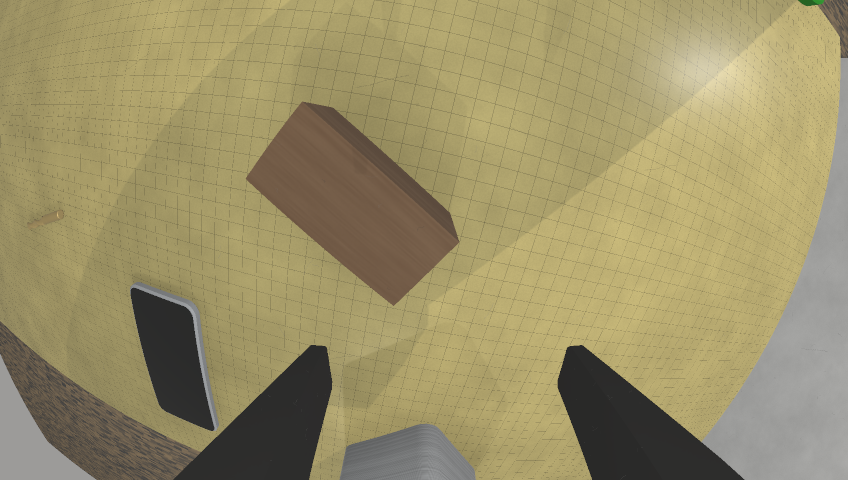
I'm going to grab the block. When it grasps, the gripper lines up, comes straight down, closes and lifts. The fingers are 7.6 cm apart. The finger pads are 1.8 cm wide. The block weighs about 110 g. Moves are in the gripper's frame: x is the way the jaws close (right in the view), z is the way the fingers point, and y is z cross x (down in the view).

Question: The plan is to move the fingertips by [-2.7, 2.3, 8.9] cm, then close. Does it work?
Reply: No

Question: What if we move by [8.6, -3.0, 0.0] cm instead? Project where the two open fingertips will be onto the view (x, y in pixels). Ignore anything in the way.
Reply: [611, 283] and [750, 275]

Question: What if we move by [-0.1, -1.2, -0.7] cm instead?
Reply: [317, 347] and [576, 347]

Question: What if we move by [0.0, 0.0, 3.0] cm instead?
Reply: [346, 318] and [537, 319]

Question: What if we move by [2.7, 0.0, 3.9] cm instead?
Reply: [416, 308] and [586, 305]

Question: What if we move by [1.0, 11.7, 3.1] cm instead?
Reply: [385, 479] and [512, 475]

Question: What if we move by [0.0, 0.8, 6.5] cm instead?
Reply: [361, 294] and [514, 296]

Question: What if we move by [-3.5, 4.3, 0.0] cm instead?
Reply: [262, 434] and [449, 449]
